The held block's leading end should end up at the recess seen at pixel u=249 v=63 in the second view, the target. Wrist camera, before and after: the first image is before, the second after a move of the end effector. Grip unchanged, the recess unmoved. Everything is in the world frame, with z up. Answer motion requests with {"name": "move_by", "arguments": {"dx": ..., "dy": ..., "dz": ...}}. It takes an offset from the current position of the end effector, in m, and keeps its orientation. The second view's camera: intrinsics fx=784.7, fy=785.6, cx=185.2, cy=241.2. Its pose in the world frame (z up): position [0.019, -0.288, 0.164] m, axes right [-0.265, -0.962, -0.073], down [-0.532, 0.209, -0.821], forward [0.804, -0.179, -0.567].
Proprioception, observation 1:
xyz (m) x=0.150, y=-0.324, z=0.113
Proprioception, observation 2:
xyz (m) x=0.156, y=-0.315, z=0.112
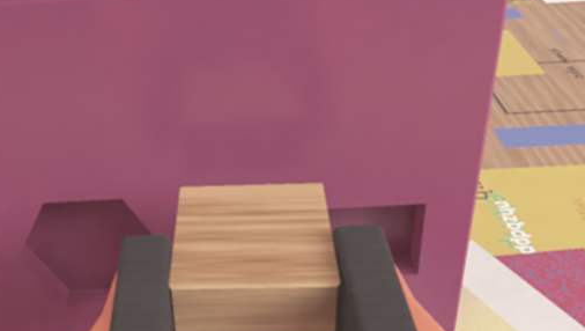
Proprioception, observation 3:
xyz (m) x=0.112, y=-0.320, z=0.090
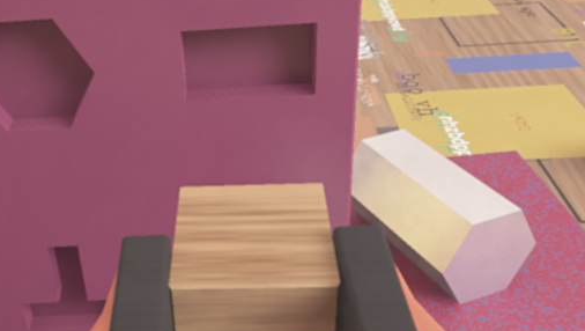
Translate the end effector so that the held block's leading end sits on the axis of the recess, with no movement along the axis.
{"name": "move_by", "arguments": {"dx": -0.001, "dy": -0.002, "dz": 0.006}}

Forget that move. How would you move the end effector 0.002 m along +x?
{"name": "move_by", "arguments": {"dx": 0.002, "dy": 0.000, "dz": 0.000}}

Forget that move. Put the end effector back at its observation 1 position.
{"name": "move_by", "arguments": {"dx": 0.038, "dy": -0.004, "dz": 0.023}}
